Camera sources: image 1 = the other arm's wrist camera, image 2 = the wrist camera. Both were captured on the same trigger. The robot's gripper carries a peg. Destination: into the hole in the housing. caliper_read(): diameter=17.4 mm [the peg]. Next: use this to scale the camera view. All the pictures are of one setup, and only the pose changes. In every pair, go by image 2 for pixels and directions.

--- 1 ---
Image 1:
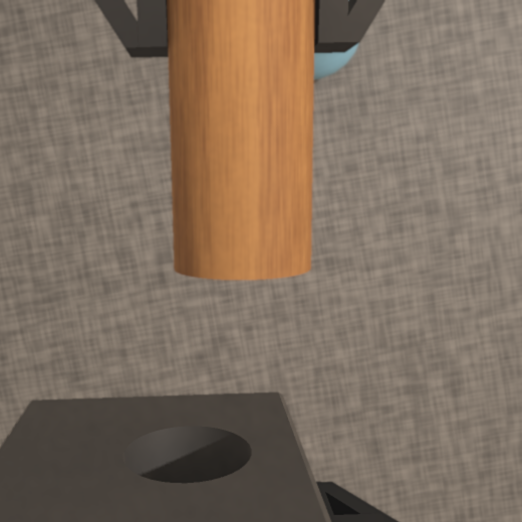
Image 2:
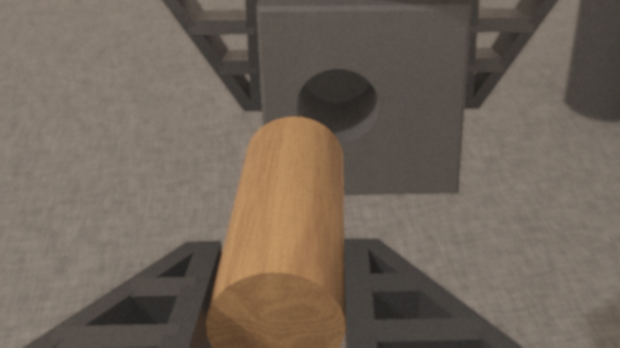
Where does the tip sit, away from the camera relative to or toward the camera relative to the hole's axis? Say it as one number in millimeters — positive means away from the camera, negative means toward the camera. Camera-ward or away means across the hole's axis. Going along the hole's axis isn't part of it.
-2.4
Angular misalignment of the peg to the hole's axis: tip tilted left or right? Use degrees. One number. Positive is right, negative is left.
1

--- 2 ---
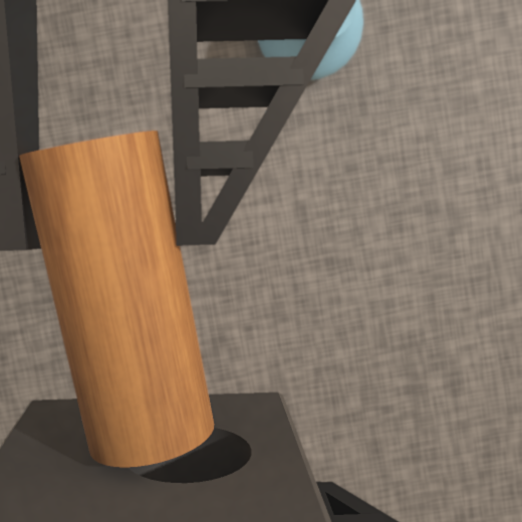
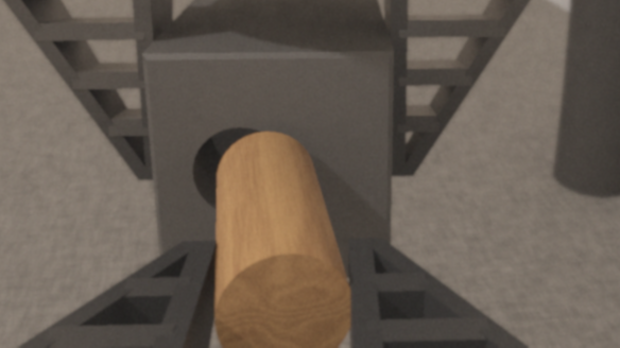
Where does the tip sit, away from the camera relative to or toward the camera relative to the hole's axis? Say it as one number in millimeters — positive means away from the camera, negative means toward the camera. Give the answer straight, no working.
-1.7
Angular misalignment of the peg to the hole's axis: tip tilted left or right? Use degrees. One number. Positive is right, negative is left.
-8

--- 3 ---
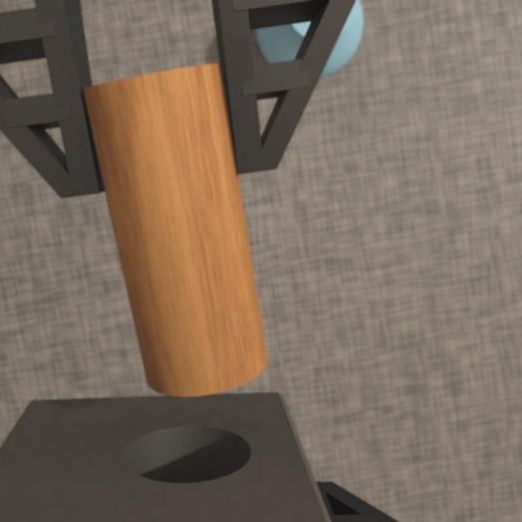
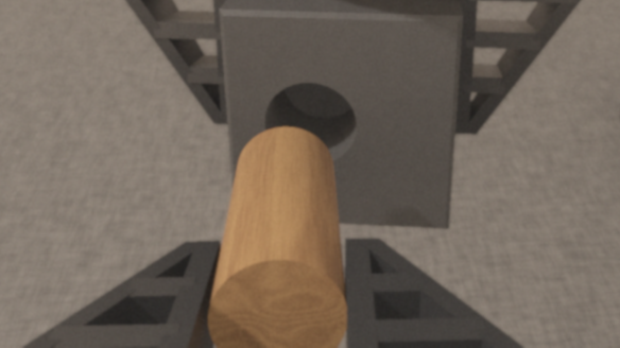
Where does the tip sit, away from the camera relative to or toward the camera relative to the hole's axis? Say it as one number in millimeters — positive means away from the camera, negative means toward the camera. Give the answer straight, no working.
4.4
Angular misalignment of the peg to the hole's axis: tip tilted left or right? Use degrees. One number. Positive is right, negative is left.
-7
